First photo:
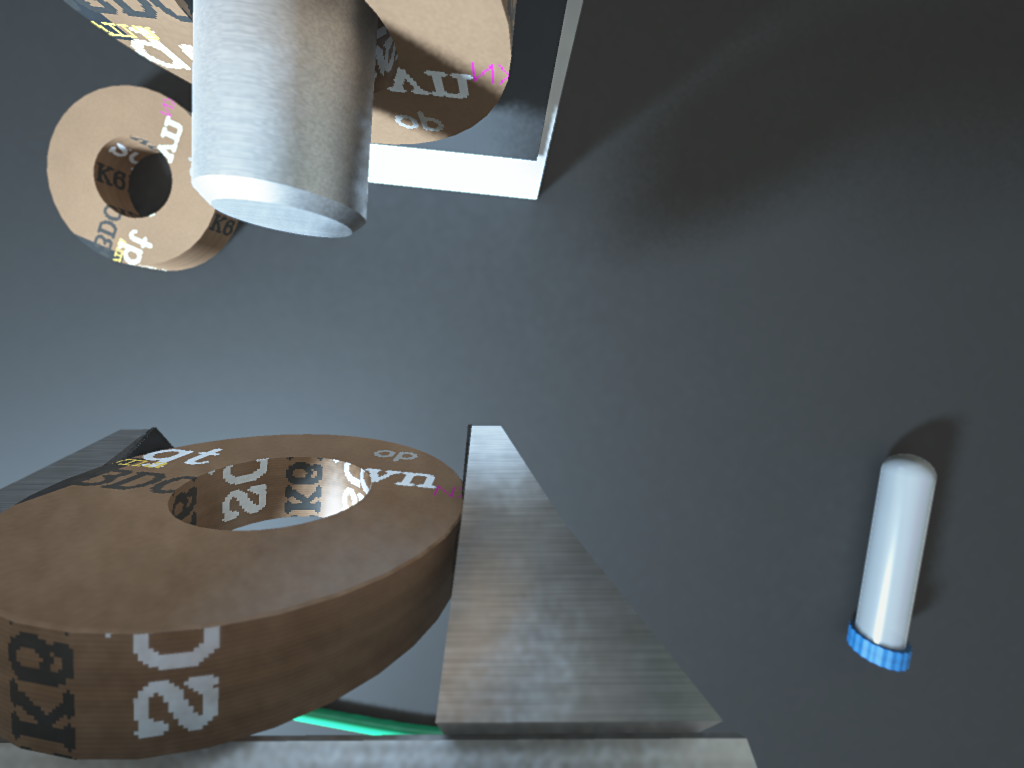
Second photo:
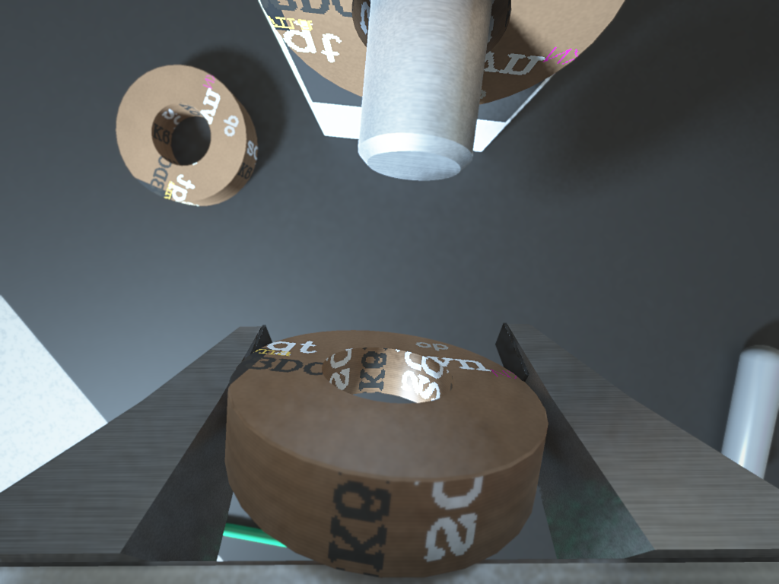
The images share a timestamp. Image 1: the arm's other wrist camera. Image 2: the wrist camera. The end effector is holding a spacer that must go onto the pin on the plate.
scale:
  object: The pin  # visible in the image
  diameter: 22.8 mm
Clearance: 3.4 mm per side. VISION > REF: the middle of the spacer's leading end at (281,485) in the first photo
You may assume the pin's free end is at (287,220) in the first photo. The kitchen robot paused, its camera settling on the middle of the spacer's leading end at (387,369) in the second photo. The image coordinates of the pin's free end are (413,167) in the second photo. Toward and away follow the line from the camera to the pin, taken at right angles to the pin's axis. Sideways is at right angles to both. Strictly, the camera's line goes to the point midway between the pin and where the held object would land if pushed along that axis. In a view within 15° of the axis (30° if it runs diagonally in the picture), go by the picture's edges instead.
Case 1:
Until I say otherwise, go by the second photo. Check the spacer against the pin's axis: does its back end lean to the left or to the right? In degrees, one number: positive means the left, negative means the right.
0

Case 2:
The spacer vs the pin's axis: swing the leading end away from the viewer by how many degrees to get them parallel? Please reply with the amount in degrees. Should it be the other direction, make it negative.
0

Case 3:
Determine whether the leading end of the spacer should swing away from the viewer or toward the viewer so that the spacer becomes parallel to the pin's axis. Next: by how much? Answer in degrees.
0°

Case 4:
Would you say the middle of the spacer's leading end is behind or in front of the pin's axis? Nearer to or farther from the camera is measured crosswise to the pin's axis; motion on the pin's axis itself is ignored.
behind
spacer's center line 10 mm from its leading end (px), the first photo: (279,540)
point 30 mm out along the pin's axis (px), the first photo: (280,410)
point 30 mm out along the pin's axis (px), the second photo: (397,312)
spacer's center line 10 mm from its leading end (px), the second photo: (383,410)
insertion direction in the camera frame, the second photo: [0.10, -0.99, -0.11]
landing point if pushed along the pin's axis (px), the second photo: (408,170)
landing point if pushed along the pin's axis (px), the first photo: (291,224)
